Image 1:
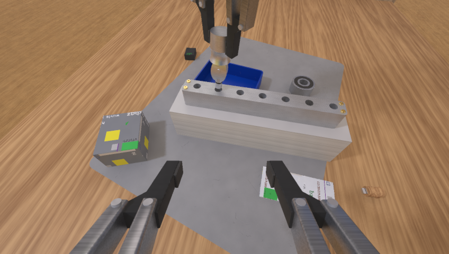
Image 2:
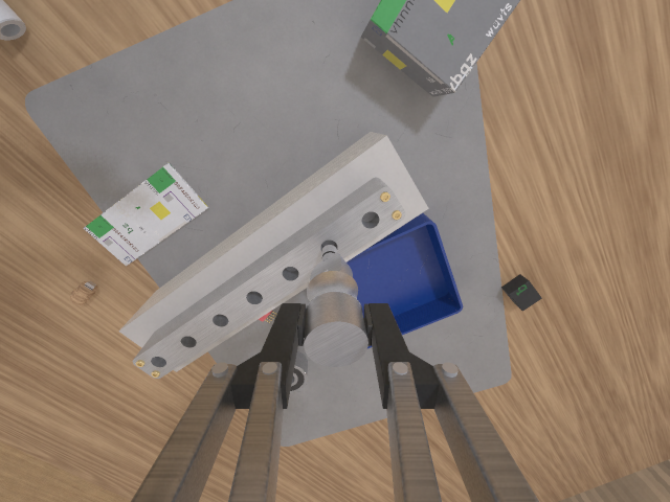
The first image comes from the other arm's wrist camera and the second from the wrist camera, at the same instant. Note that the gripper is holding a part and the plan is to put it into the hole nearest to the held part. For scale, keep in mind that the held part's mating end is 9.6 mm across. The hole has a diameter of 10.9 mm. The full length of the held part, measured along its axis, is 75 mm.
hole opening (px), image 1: x=218, y=89
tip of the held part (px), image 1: x=218, y=86
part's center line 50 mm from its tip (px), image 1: x=220, y=53
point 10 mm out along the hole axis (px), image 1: x=218, y=83
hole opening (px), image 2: x=329, y=247
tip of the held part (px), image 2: x=329, y=251
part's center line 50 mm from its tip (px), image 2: x=333, y=303
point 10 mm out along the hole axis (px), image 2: x=329, y=254
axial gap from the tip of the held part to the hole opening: 4 mm
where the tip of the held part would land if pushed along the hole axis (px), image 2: x=329, y=248
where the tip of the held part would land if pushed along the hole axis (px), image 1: x=218, y=89
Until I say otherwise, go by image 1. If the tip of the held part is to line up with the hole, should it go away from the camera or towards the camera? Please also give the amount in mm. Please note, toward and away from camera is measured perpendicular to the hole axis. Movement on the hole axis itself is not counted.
0 mm
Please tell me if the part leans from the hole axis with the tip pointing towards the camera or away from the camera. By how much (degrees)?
towards, 2°
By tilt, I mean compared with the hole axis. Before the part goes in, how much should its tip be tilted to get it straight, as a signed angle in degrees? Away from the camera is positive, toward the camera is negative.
+2°
